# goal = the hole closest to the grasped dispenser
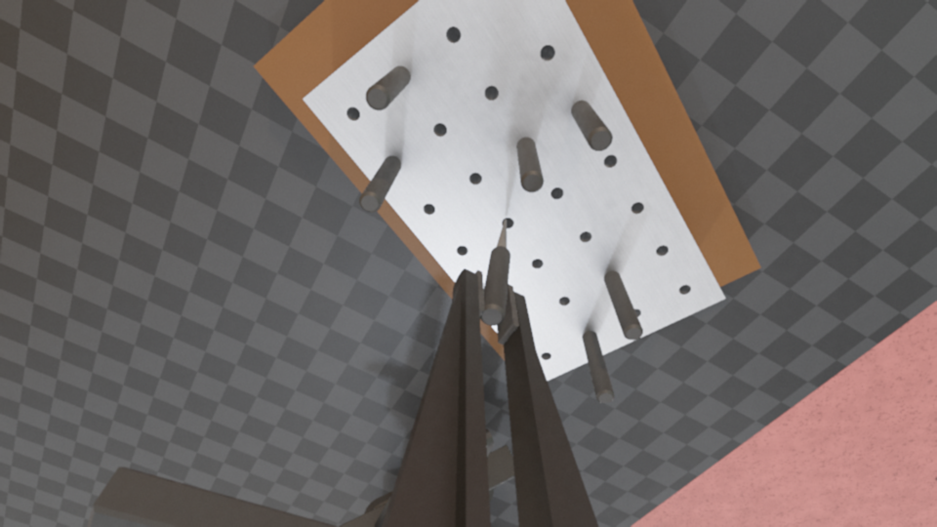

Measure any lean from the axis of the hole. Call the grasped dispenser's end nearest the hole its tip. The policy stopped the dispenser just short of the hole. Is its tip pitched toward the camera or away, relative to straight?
Its tip is pitched away from the camera.
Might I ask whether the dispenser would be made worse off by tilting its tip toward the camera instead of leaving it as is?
No
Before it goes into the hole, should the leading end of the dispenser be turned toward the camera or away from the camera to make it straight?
toward
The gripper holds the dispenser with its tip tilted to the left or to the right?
The tip is tilted to the right.
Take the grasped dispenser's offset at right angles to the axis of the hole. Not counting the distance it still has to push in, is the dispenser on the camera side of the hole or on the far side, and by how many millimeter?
On the camera side, 2.6 mm.
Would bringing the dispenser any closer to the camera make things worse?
Yes
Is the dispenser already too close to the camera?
Yes
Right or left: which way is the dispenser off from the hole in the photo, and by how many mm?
Left, 1.1 mm
